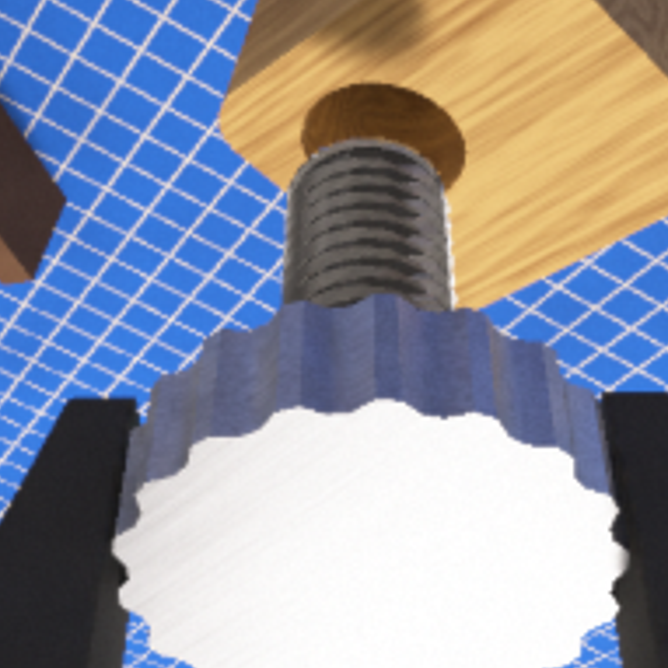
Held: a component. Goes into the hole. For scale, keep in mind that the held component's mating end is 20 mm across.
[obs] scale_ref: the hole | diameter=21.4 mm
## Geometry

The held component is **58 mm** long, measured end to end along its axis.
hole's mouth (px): (383, 147)
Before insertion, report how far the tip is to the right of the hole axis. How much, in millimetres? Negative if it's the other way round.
-0.5
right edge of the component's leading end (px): (439, 209)
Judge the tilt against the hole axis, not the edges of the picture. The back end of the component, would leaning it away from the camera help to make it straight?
Yes
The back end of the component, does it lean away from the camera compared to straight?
No
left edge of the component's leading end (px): (293, 189)
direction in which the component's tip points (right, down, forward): [-0.01, -0.69, 0.73]
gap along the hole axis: 11.2 mm
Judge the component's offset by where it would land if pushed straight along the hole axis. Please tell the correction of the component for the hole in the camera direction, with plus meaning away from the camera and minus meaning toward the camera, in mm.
+1.6 mm
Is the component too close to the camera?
Yes.
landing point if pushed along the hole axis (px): (381, 137)
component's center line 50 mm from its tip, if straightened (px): (285, 548)
